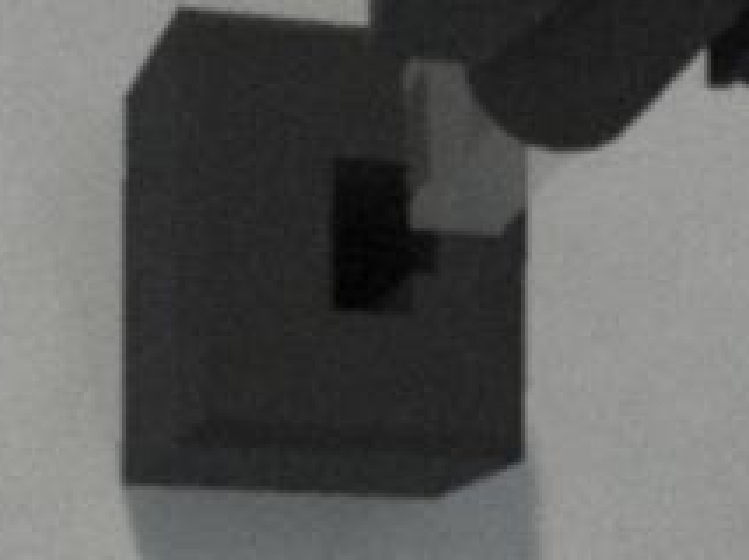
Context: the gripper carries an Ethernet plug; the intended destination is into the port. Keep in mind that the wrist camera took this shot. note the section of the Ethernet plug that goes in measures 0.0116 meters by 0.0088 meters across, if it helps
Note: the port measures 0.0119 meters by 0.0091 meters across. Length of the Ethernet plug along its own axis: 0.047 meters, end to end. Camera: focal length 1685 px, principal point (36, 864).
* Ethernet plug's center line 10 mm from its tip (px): (513, 73)
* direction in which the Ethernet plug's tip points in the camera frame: [-0.17, 0.11, 0.98]
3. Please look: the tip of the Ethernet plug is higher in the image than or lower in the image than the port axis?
higher
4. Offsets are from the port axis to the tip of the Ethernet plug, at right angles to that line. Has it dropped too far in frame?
No
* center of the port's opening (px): (372, 236)
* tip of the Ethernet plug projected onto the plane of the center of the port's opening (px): (373, 221)
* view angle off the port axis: 29.0°
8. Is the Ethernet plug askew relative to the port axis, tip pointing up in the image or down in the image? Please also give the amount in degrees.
8.0° down
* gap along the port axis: 13.6 mm
